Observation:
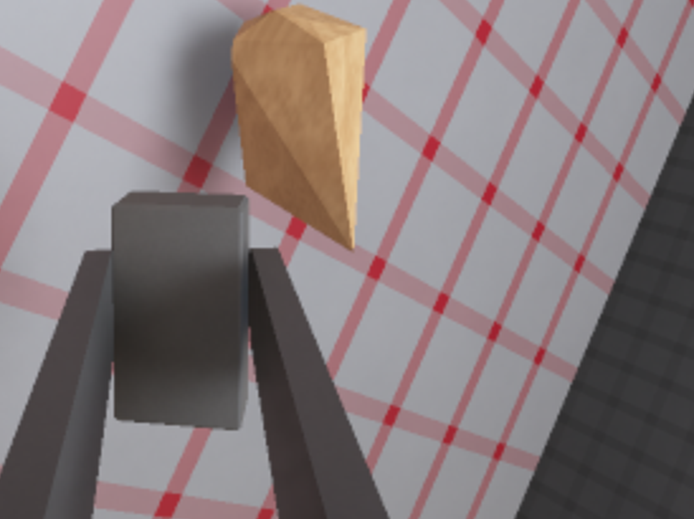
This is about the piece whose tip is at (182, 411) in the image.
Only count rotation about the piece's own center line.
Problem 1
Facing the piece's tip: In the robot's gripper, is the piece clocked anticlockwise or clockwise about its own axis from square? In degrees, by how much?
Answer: 11° anticlockwise
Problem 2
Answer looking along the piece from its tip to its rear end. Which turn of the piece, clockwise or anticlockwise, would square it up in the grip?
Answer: Clockwise
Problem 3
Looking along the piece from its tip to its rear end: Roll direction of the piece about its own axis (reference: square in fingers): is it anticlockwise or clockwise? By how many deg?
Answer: 11° anticlockwise
